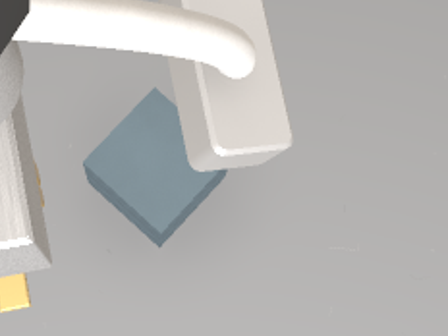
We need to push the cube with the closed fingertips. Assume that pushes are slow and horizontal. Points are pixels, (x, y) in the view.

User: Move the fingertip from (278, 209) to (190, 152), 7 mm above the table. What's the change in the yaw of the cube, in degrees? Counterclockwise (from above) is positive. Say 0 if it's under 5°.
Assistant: 38
